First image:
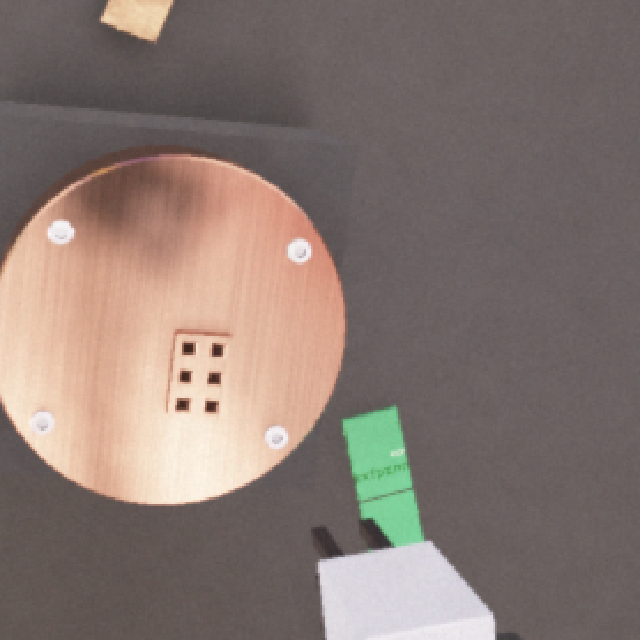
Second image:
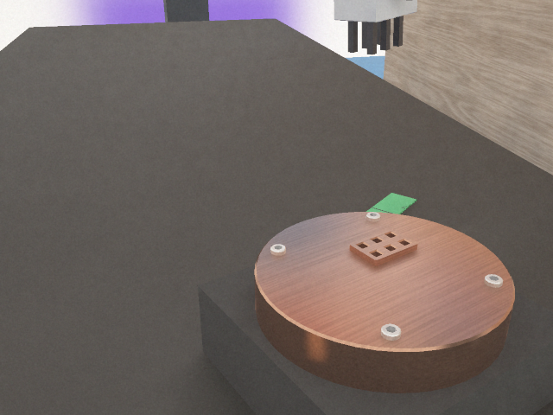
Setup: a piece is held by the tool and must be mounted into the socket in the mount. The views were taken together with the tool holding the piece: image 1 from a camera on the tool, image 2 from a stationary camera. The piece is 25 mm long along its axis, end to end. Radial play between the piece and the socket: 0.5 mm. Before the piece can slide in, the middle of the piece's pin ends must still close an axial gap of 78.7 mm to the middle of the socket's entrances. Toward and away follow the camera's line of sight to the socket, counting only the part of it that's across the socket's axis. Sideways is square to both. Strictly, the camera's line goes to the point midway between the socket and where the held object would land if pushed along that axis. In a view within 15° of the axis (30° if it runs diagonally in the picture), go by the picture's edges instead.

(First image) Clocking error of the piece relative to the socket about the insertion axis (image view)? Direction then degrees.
CCW 12.2 deg
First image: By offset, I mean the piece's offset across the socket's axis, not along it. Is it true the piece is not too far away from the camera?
Yes
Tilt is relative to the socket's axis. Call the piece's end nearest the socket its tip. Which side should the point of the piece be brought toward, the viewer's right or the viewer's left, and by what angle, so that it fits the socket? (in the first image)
The viewer's right, 2.8°
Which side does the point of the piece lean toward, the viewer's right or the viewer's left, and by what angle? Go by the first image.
The viewer's left, 2.8°
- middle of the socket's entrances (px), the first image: [201, 378]
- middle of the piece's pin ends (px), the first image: [347, 577]
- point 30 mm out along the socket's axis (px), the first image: [230, 442]
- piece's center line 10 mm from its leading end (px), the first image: [378, 626]
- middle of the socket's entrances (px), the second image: [383, 243]
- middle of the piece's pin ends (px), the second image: [375, 48]
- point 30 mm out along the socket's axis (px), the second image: [389, 176]
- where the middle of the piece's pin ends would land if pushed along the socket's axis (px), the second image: [362, 243]
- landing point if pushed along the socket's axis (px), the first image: [223, 354]
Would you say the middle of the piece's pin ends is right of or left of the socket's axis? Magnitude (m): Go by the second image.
left, 0.0088 m
